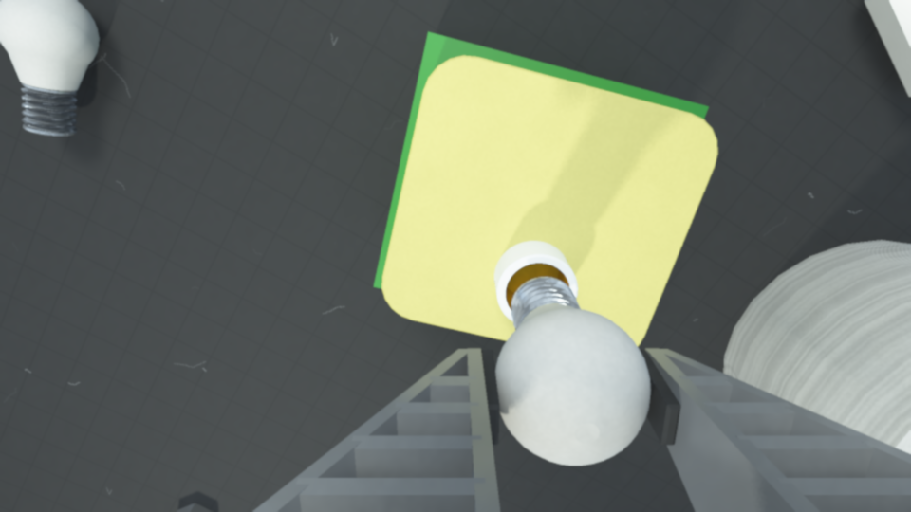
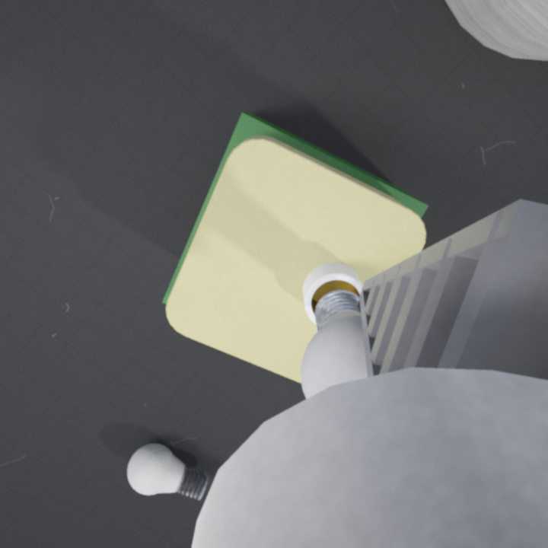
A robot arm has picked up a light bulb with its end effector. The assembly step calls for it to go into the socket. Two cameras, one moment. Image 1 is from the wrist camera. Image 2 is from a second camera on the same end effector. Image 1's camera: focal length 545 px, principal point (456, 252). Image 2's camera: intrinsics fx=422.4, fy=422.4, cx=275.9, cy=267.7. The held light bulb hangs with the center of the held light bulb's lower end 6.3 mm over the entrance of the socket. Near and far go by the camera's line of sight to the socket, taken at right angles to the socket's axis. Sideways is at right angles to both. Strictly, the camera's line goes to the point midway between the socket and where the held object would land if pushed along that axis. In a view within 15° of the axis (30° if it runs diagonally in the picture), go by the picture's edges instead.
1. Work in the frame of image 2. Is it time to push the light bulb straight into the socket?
Yes. It's lined up and straight, so guide it straight in.
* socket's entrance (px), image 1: (537, 292)
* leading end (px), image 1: (542, 305)
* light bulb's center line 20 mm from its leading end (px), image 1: (559, 354)
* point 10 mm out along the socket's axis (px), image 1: (544, 312)
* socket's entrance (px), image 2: (336, 303)
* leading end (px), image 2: (339, 312)
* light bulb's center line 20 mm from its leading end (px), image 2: (351, 350)
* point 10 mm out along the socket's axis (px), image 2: (341, 318)
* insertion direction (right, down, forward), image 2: [0.00, -0.34, 0.94]
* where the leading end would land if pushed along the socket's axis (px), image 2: (336, 302)
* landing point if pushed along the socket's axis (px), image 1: (538, 293)
